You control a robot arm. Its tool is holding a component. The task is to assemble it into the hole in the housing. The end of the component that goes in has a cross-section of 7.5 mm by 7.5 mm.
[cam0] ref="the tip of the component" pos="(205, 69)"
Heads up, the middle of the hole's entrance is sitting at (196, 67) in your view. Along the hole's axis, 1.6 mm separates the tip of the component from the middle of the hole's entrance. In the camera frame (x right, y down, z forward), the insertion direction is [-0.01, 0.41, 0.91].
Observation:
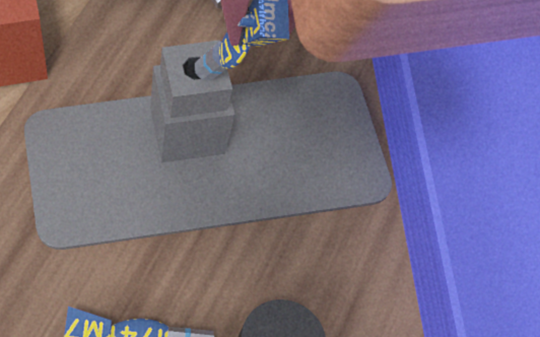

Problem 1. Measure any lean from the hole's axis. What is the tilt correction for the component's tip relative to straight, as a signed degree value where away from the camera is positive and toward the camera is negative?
-14°
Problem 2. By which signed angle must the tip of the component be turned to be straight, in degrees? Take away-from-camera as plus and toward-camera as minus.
-14°
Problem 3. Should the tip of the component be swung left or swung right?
It should be swung right.
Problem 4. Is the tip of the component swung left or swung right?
It's swung left.
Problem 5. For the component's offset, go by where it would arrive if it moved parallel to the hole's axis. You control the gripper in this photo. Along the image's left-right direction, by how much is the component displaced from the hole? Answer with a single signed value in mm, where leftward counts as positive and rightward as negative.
-3 mm
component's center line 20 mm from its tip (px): (232, 47)
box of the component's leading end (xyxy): [195, 57, 216, 80]
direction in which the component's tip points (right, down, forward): [-0.29, 0.12, 0.95]
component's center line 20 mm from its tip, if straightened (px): (212, 28)
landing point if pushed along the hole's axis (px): (205, 72)
